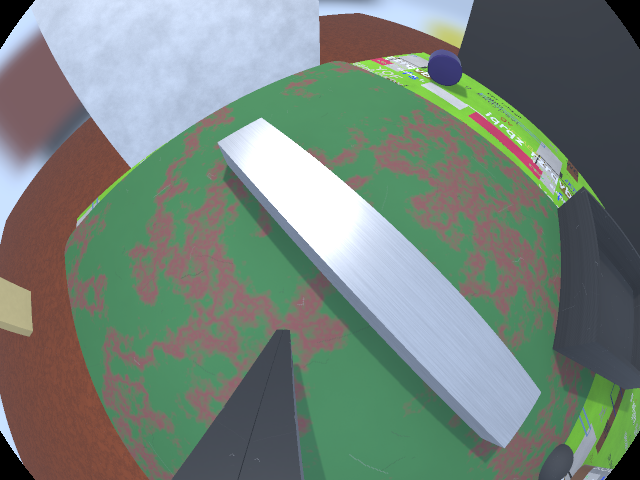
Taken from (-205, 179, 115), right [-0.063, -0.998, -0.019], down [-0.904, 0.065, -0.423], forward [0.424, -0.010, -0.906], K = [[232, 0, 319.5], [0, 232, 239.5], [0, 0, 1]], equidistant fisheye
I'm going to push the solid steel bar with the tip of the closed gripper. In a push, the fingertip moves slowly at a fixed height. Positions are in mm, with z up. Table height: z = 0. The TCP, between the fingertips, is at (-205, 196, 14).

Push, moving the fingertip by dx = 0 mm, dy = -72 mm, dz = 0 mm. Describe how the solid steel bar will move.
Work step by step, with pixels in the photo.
The push goes from (285, 343) to (444, 325).
In the photo, it goes mostly right.
The center of mass is at (372, 266).
The push's line passes below the center of mass.
Pushing right, below the center of mass, turns it counterclockwise.
Answer: It slides, and turns counterclockwise by about 10° (seen from above).

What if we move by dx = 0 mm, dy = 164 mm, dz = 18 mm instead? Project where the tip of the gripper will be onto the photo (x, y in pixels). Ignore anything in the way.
(52, 310)

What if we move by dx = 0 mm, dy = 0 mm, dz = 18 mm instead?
(277, 344)
